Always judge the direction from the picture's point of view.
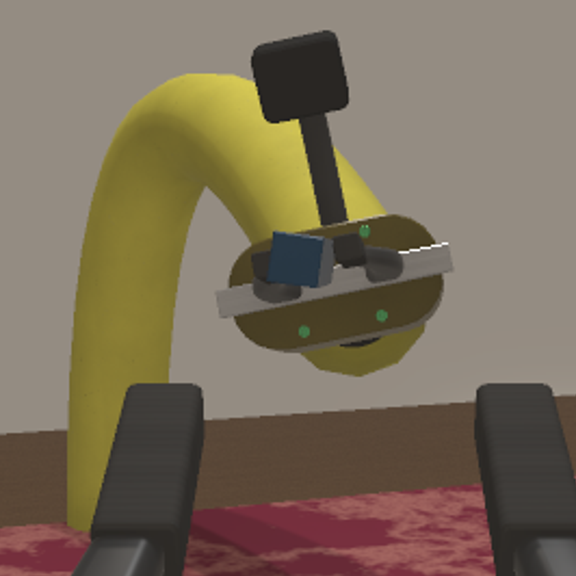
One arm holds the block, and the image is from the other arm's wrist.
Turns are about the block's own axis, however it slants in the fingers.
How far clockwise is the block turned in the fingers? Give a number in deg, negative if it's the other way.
20
